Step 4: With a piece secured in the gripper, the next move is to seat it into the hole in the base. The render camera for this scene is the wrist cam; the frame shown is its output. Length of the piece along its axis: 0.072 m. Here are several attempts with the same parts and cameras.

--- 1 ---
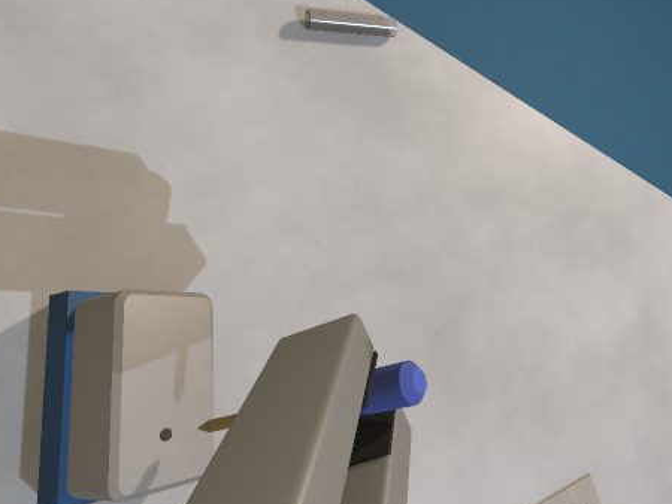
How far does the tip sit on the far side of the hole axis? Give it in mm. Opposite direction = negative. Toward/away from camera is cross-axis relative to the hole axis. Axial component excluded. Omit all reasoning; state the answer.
+2
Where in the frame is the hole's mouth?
(165, 434)

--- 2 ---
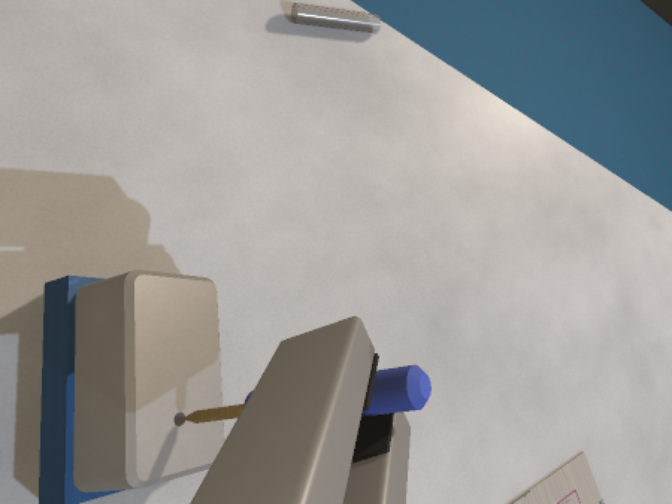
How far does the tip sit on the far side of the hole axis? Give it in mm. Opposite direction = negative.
0
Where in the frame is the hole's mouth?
(179, 419)

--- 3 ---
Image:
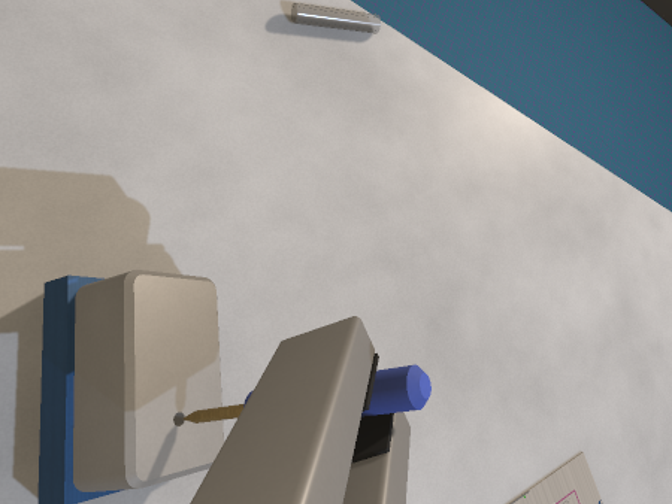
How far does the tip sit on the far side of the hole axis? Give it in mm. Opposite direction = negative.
0
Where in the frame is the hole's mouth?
(179, 419)

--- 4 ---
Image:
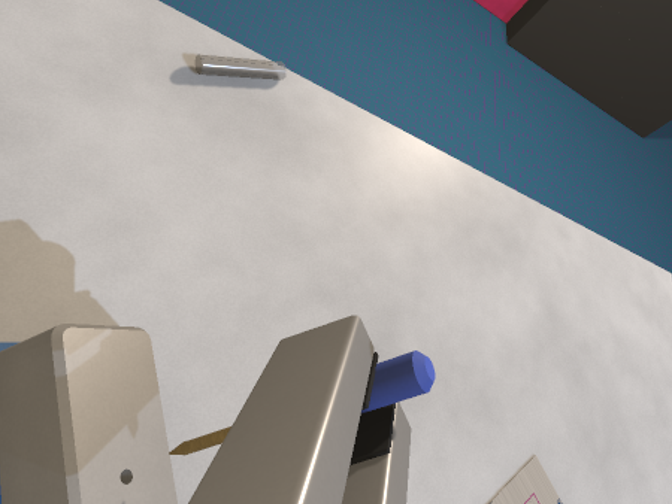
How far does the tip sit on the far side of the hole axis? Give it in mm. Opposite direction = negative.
+3
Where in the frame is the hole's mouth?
(126, 476)

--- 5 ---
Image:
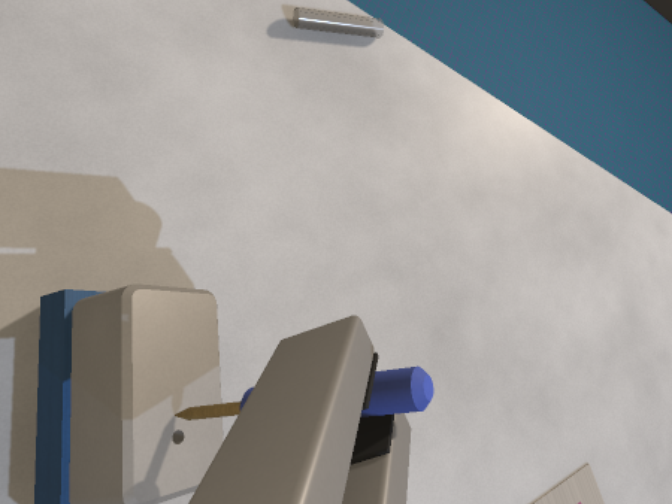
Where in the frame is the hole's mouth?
(178, 437)

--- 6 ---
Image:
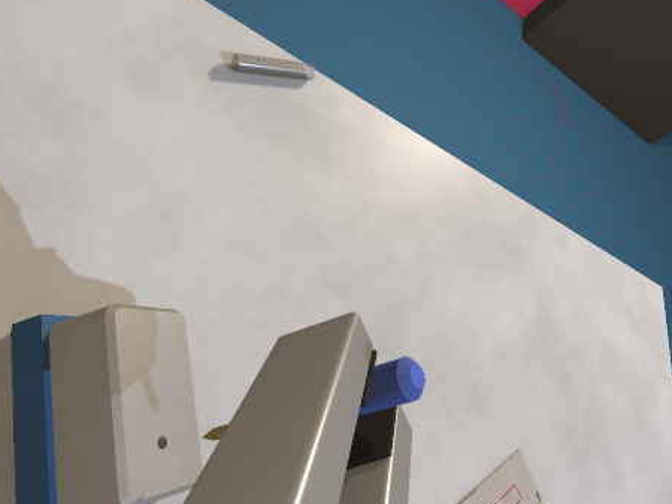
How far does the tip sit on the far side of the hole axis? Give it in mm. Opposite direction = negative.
-2
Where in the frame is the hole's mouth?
(162, 442)

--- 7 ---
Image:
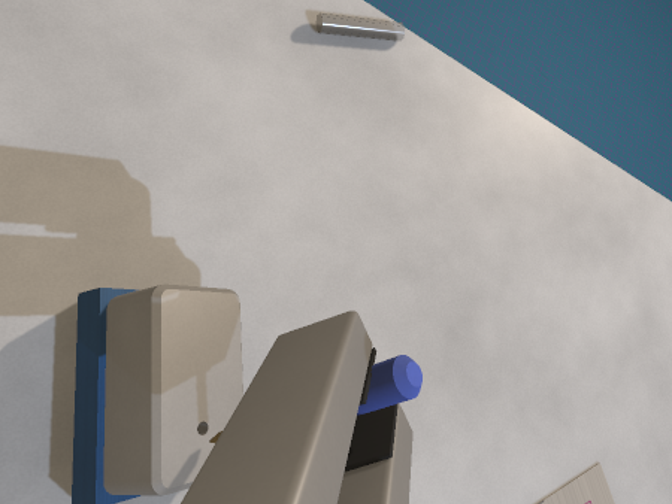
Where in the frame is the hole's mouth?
(202, 428)
